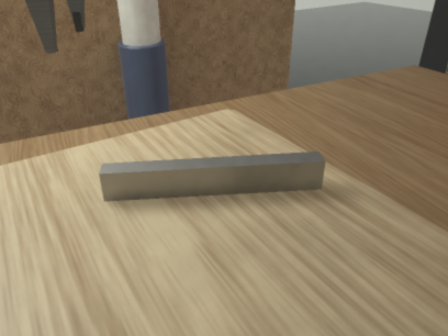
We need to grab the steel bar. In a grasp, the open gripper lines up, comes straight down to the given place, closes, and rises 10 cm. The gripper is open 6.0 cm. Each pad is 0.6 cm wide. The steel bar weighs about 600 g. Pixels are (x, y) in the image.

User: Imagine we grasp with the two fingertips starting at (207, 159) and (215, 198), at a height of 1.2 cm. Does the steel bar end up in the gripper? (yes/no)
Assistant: yes
